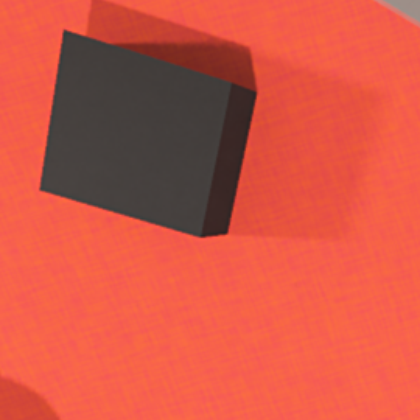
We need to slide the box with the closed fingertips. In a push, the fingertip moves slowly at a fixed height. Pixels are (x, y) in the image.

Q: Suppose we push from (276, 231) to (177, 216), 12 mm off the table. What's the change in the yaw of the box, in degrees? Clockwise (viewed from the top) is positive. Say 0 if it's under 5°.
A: 22

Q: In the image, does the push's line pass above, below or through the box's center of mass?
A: Below it

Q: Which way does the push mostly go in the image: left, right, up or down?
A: left
